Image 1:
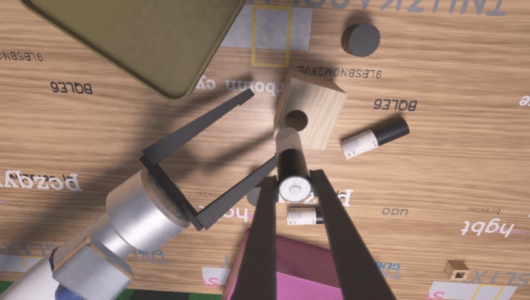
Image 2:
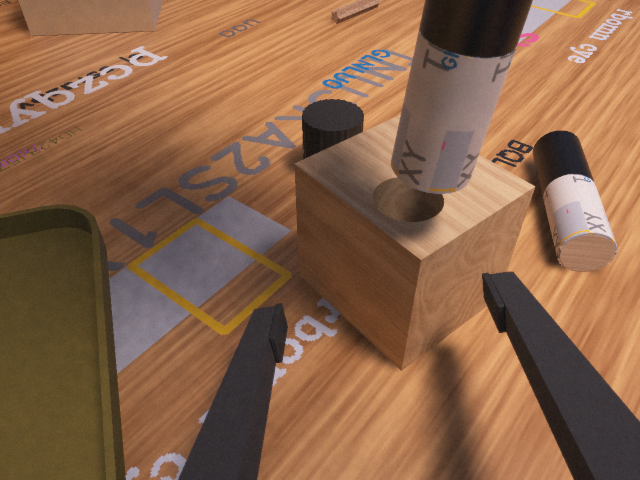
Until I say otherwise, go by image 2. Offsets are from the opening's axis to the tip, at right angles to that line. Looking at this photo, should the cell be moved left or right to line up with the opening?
It should be moved left.

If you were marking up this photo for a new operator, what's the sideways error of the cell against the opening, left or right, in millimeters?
Right, 5 mm

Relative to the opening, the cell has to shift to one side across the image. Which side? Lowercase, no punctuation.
left

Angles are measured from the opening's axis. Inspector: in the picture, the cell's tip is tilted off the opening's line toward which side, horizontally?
Left

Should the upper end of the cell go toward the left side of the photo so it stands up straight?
Yes

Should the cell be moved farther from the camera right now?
Yes
